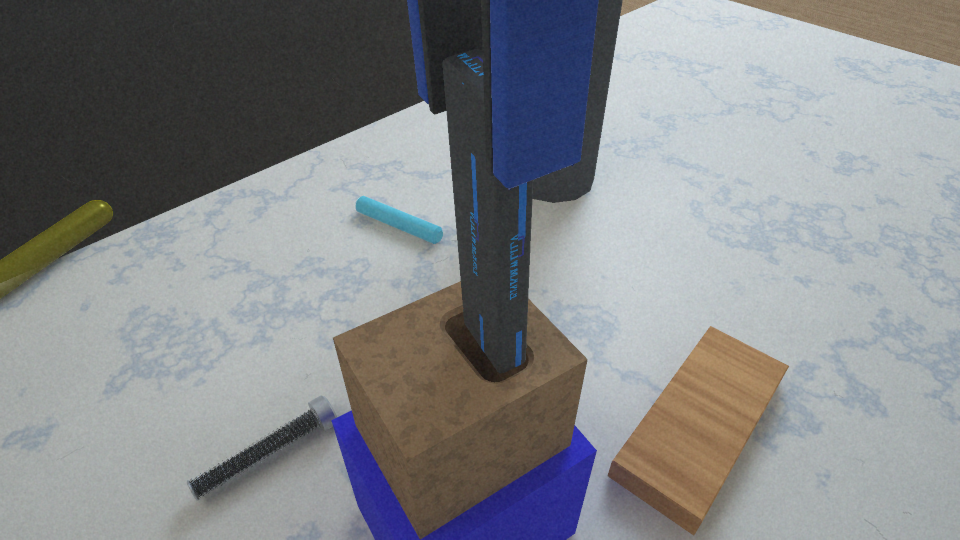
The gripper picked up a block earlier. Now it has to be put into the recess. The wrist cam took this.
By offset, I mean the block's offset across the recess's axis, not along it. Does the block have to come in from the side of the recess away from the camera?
No
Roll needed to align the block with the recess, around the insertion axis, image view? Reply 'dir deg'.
ccw 4
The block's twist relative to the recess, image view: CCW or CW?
CW
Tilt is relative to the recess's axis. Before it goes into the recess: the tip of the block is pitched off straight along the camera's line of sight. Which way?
Away from the lens
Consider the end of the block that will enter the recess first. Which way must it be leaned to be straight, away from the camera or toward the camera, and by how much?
Toward the camera, 4°
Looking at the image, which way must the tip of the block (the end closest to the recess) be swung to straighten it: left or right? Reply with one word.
left
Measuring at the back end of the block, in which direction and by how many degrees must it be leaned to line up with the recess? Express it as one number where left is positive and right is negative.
-2°
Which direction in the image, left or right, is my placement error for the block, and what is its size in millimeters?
Right, 2 mm
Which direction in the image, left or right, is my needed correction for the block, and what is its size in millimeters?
Left, 2 mm
